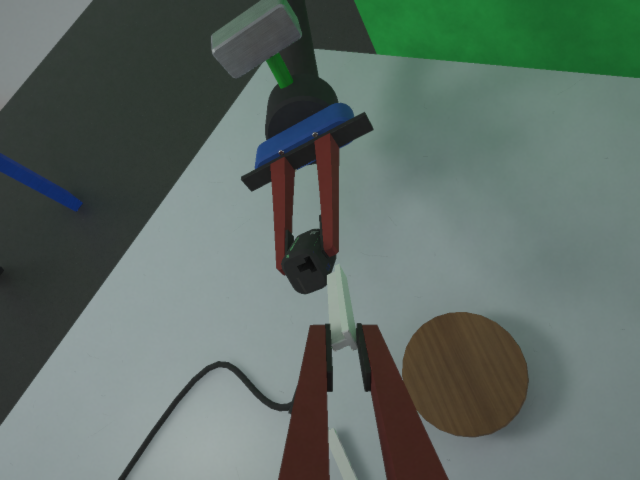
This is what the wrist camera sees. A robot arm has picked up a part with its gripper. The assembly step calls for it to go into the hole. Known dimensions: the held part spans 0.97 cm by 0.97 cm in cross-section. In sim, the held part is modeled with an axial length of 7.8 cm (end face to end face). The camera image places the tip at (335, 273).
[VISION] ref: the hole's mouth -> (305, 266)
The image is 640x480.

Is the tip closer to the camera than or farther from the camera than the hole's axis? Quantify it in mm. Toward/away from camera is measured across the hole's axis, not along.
closer, 7.6 mm
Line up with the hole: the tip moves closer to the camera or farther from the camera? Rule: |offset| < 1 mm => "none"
farther
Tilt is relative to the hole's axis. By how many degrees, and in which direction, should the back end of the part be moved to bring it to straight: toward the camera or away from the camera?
9°, away from the camera
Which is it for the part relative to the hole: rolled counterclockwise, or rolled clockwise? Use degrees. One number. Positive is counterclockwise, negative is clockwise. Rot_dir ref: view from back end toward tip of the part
0
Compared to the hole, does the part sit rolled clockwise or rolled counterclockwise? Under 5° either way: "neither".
neither
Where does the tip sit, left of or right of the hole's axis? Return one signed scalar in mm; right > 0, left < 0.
18.2
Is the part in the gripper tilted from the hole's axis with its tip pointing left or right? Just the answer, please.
left
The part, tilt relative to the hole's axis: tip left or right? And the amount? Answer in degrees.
left, 8°
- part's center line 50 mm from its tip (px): (339, 312)
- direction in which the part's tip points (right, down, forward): [0.00, -0.28, 0.96]
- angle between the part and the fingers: 0°
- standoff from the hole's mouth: 9.3 mm
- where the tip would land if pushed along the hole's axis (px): (337, 267)
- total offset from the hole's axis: 19.8 mm
